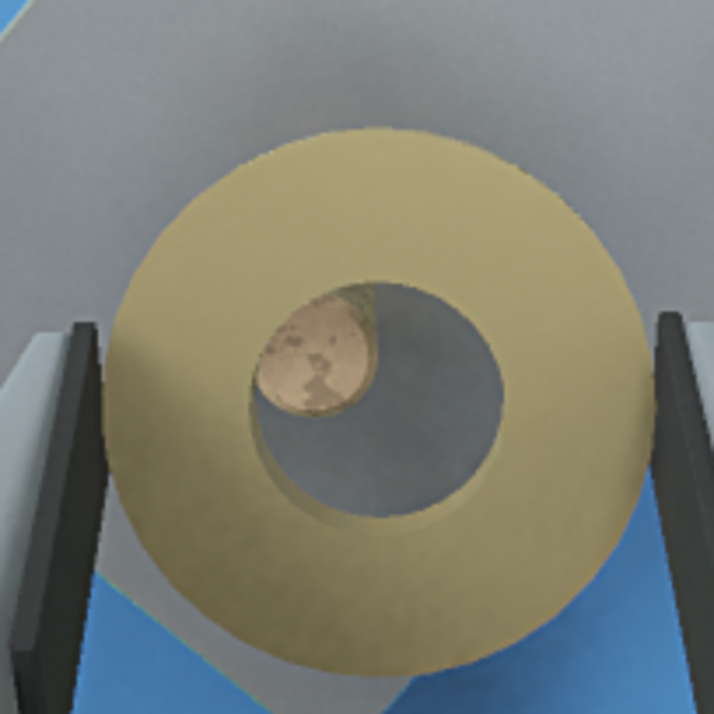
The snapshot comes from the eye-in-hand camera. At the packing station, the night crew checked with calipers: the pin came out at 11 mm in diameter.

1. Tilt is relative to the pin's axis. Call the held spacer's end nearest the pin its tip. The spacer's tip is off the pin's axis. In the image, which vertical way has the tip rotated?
Down
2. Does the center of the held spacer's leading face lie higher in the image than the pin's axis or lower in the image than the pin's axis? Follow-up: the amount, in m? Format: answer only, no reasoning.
lower, 0.0004 m
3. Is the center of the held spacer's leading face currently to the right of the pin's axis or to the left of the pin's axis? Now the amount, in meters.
right, 0.0055 m
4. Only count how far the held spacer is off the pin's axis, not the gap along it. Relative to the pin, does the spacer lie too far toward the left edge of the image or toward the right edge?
It lies too far toward the right edge.
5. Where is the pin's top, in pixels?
[313, 357]
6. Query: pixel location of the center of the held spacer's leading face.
[379, 396]
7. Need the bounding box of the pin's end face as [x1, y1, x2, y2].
[259, 303, 368, 410]
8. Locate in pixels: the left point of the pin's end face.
[258, 357]
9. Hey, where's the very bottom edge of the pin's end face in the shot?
[313, 410]
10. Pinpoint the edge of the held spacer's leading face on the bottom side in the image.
[378, 654]
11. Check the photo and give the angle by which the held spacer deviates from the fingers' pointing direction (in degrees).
25°
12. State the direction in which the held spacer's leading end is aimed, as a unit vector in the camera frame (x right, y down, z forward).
[0.03, -0.16, 0.99]
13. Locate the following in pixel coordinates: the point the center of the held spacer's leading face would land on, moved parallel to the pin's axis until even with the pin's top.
[377, 361]
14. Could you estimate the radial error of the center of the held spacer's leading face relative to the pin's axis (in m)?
0.0055 m
